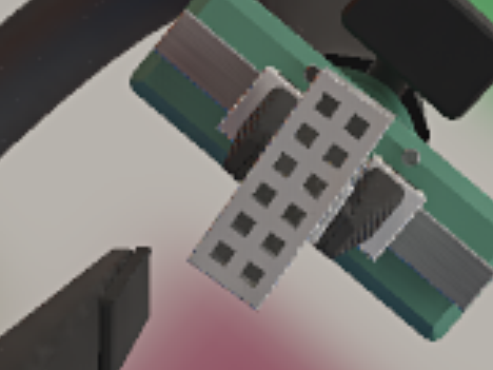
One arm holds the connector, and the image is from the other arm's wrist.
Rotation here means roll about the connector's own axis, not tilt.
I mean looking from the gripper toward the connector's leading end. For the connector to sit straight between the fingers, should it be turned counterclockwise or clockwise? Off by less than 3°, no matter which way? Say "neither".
Counterclockwise
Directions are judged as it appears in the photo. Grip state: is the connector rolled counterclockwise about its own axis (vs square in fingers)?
Yes
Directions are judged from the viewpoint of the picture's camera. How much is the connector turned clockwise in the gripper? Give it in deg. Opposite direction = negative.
-5
